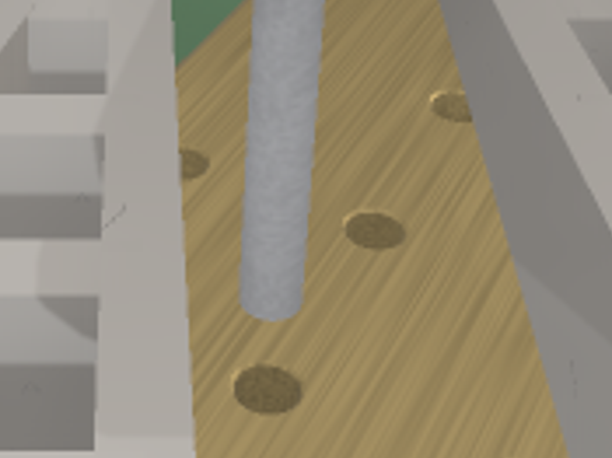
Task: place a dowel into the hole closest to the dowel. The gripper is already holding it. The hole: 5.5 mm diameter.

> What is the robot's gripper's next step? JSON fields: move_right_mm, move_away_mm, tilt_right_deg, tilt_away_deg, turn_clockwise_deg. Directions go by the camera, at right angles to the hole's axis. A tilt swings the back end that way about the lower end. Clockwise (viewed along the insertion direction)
{"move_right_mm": 0.2, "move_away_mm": 0.0, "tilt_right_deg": 0, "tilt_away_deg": 0, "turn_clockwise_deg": 0}
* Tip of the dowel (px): x=270, y=299
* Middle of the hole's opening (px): x=267, y=386
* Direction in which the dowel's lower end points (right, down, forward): [0.00, 0.88, 0.47]
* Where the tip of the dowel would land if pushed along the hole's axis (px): x=265, y=386
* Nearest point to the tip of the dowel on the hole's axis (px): x=272, y=299
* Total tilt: 0.2°
